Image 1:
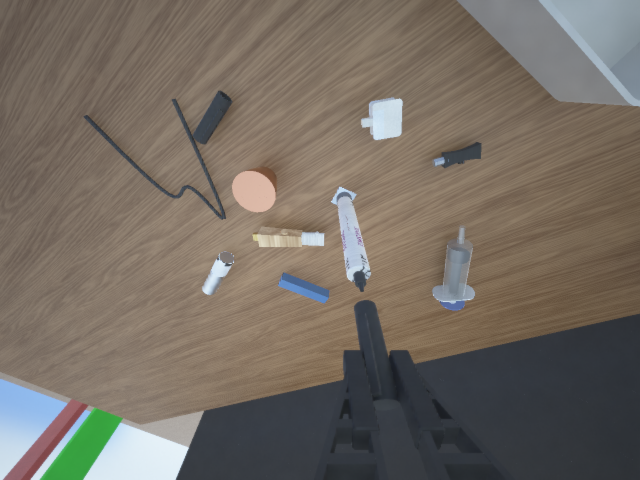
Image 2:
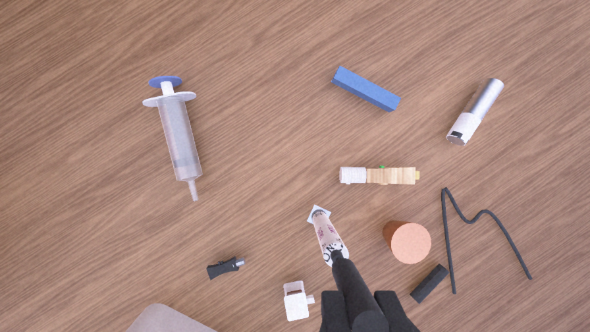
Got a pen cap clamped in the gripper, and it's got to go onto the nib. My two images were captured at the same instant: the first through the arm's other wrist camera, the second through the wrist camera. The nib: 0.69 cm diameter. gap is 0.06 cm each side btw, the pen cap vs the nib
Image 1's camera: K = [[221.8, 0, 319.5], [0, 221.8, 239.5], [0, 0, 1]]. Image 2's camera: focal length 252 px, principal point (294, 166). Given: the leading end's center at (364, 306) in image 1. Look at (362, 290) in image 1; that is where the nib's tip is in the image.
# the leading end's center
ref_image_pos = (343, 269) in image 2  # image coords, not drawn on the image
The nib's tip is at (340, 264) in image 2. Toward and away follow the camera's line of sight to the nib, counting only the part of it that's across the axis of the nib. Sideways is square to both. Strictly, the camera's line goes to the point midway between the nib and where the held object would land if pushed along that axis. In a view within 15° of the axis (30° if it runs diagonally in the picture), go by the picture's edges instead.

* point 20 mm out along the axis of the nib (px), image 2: (348, 282)
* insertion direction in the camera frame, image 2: [0.00, -0.01, 1.00]
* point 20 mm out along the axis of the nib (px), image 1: (368, 323)
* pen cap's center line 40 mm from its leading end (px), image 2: (368, 323)
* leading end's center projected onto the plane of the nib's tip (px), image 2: (340, 261)
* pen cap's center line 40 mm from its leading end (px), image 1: (382, 397)
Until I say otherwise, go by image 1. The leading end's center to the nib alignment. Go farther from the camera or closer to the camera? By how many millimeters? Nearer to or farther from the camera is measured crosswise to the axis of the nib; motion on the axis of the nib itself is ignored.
closer, 1 mm
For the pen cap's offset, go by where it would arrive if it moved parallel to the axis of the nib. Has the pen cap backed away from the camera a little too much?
Yes
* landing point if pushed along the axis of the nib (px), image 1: (361, 292)
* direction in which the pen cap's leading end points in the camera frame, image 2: [0.00, -0.01, 1.00]
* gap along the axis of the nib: 9 mm
